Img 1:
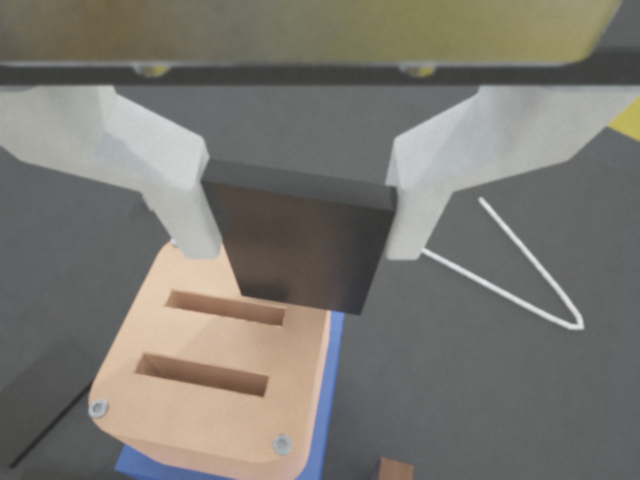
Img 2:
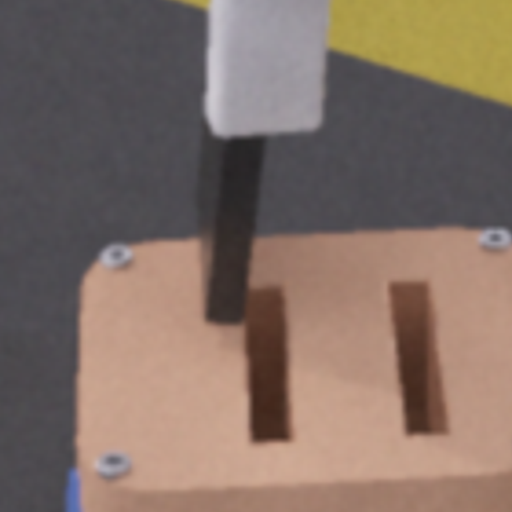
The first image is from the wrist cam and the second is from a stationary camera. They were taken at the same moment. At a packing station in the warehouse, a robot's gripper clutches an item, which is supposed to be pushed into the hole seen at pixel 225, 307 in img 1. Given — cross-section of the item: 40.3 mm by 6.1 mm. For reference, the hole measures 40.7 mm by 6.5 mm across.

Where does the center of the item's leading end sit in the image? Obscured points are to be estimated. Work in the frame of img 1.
[302, 297]

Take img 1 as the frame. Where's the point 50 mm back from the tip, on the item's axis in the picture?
[300, 218]

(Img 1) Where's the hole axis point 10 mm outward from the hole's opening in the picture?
[219, 292]

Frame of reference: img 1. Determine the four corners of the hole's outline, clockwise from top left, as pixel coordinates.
[171, 289], [286, 308], [281, 325], [163, 305]

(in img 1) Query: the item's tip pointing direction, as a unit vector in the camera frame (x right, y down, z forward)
[-0.03, 0.49, 0.87]

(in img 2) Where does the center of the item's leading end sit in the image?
[218, 257]

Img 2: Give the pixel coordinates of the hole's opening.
[267, 360]

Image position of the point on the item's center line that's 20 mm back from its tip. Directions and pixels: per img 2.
[231, 148]

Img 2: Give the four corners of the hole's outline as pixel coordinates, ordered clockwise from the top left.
[242, 286], [283, 284], [294, 439], [250, 442]

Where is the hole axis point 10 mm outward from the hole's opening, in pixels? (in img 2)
[266, 306]

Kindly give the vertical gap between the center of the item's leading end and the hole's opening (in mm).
2.4 mm

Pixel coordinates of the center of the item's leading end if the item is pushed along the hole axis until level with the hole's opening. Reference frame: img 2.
[219, 270]

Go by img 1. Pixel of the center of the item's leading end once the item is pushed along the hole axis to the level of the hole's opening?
[302, 301]

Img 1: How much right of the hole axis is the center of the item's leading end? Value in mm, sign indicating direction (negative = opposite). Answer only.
25.8

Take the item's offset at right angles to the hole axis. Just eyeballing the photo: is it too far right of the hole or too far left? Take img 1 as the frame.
It's too far right.

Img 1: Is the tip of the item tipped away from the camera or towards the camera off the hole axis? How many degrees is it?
away, 7.8°

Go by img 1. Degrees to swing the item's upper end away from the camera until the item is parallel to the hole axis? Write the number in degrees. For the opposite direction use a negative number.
7.8

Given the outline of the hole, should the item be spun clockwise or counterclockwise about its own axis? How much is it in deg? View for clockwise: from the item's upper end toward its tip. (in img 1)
clockwise, 0.9°

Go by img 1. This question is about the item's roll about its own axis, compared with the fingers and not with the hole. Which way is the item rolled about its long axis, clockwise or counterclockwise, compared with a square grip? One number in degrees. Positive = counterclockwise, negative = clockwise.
-9.2

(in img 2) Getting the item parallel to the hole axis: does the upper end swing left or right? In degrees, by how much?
left, 7.4°

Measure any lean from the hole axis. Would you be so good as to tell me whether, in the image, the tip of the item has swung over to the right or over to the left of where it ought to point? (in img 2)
It has swung 7.4° over to the left.

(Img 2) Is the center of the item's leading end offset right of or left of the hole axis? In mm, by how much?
left, 7.2 mm

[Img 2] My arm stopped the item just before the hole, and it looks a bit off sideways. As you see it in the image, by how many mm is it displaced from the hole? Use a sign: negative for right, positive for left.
+7.2 mm
